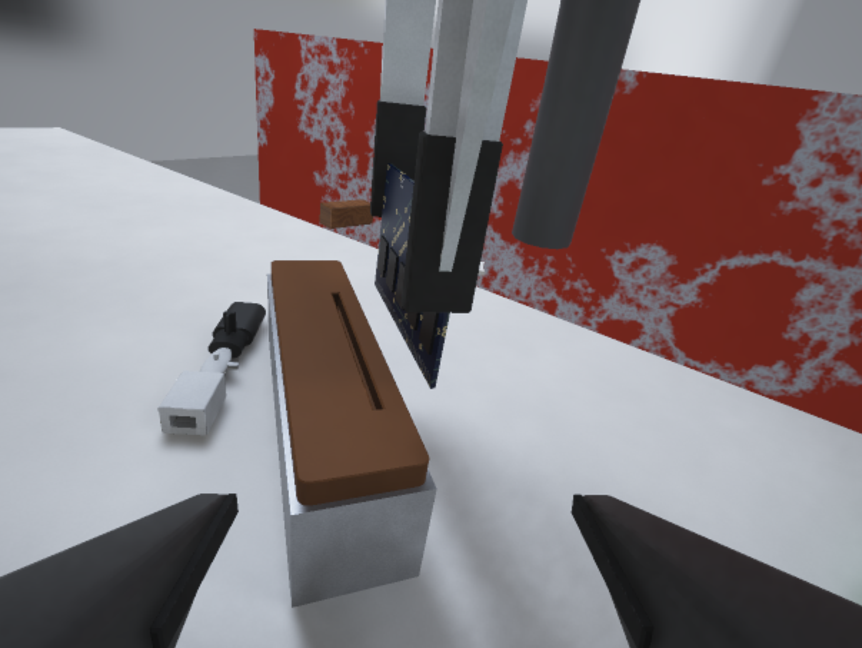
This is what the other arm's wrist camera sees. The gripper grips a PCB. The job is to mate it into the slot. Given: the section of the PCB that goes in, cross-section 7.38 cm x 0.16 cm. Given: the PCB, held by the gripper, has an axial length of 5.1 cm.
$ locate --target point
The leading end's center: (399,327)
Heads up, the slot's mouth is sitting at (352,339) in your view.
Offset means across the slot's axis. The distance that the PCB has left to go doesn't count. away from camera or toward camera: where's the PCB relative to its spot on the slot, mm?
away from camera, 6 mm

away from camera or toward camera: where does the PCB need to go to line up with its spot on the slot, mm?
toward camera, 6 mm

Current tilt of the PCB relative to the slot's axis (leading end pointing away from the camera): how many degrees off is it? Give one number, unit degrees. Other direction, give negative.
-1

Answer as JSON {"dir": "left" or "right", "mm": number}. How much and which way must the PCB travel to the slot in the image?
{"dir": "left", "mm": 16}

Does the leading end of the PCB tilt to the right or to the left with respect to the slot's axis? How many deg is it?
1 deg left

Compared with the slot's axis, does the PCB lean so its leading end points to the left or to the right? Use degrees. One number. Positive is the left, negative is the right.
1

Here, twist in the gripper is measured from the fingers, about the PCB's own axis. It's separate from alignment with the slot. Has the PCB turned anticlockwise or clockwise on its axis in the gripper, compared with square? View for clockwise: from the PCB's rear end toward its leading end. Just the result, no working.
Anticlockwise

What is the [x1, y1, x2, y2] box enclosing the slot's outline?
[332, 293, 382, 408]

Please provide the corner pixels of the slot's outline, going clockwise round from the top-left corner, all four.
(332,293), (338,293), (382,406), (373,408)

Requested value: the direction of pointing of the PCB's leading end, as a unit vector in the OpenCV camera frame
[-0.14, 0.88, 0.45]

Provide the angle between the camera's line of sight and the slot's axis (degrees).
59

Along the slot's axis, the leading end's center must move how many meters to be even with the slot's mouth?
0.003 m

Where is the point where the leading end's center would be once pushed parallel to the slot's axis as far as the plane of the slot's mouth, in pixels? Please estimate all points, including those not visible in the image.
(398,334)

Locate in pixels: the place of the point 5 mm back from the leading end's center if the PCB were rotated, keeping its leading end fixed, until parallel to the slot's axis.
(400,315)
